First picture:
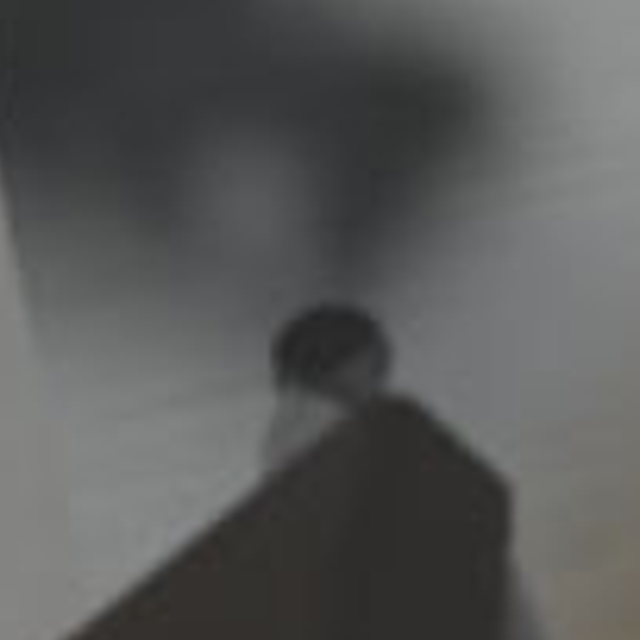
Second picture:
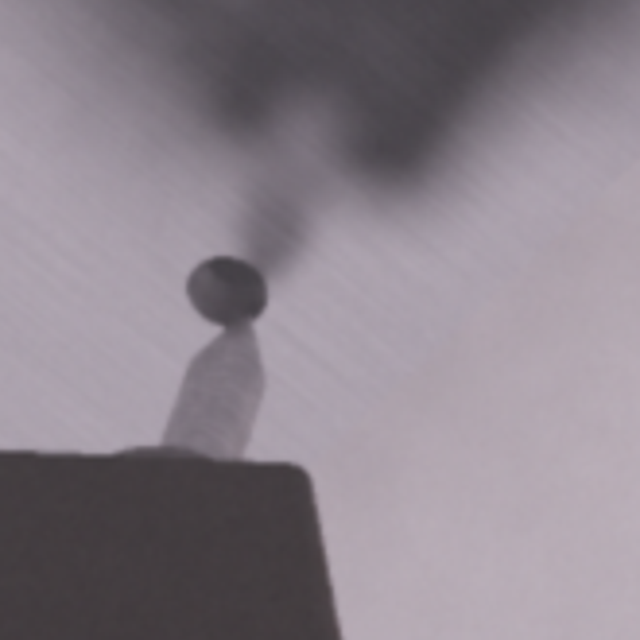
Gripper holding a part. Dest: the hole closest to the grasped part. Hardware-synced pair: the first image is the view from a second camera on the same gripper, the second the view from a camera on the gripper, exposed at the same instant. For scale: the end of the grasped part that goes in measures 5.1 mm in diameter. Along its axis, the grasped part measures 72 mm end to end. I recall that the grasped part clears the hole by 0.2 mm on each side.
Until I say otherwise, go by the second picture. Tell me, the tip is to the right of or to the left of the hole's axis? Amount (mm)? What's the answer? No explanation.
2 mm right
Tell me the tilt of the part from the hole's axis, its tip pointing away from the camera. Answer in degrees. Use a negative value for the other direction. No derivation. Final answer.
+1
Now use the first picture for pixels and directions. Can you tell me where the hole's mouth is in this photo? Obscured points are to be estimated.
(331, 361)
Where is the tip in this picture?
(295, 389)
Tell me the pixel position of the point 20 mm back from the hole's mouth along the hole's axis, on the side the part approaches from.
(387, 553)
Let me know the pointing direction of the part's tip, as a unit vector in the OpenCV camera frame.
[-0.17, -0.28, 0.95]
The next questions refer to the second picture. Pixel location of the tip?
(247, 318)
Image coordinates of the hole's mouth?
(227, 292)
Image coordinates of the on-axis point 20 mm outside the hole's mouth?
(167, 464)
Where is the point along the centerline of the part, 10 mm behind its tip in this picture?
(219, 399)
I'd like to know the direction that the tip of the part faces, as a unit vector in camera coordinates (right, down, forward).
[0.25, -0.39, 0.89]
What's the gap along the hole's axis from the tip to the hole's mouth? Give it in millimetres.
1 mm
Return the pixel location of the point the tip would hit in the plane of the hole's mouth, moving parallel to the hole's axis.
(250, 306)
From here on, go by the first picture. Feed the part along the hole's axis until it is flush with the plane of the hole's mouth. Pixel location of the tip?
(292, 376)
